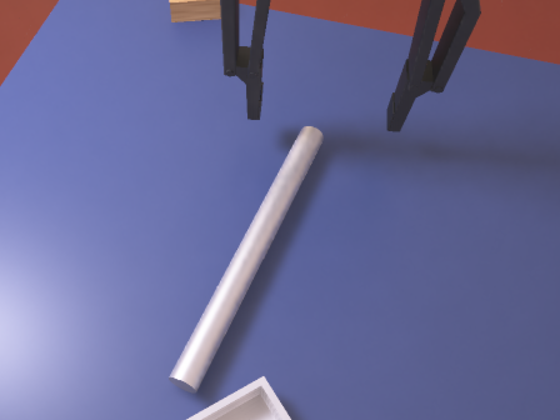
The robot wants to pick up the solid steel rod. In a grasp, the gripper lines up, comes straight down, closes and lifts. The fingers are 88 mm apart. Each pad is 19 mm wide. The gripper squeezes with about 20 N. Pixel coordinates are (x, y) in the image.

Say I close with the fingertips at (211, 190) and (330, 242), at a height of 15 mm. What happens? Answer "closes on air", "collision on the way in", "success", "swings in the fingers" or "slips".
slips
